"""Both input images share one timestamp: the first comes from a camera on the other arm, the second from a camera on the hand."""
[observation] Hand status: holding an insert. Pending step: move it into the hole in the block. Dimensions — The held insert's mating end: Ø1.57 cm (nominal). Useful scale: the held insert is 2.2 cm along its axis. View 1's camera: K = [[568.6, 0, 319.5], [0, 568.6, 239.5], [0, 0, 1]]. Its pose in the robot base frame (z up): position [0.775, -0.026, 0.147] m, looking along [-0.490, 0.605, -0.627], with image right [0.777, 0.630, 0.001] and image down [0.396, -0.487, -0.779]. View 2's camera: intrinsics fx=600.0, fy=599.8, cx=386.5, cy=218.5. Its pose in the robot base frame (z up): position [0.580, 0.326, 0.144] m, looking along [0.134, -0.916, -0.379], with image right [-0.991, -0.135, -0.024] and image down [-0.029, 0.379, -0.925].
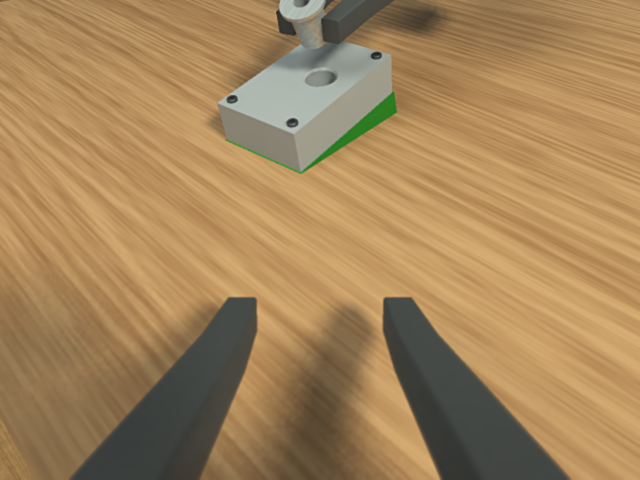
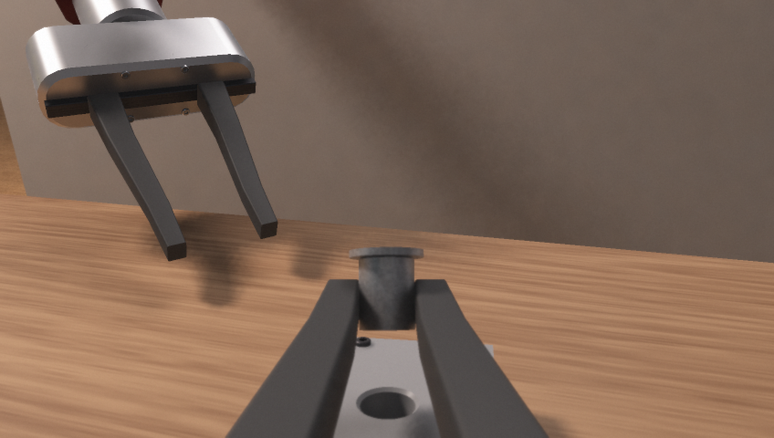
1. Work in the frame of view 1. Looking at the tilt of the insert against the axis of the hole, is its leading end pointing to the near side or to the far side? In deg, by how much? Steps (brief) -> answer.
If it were straight, the insert would be seen about 63° from end-on
It's seen about 46° from end-on
Its rear end leans 63 - 46 = 17° to the near side, so its leading end points to the far side
Final answer: Far side, 17°

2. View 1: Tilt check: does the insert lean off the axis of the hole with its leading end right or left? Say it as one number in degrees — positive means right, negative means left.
11

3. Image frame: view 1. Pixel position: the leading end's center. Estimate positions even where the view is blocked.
[315, 36]

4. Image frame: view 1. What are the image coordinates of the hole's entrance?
[320, 76]

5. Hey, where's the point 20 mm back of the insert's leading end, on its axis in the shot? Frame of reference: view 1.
[303, 4]

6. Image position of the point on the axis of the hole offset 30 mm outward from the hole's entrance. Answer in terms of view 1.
[313, 20]

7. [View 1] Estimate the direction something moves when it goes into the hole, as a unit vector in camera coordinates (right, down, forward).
[0.11, 0.68, 0.72]

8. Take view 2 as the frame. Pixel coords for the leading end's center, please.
[387, 329]

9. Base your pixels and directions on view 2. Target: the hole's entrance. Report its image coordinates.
[387, 402]

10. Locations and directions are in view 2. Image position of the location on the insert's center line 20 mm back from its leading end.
[386, 257]

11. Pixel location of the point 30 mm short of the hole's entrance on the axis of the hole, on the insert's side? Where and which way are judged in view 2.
[387, 302]

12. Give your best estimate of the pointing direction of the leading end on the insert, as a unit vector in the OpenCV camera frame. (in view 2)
[0.01, 0.99, -0.15]

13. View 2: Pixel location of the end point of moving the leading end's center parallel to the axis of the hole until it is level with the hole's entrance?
[387, 402]

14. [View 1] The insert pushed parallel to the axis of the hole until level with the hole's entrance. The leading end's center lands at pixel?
[320, 77]
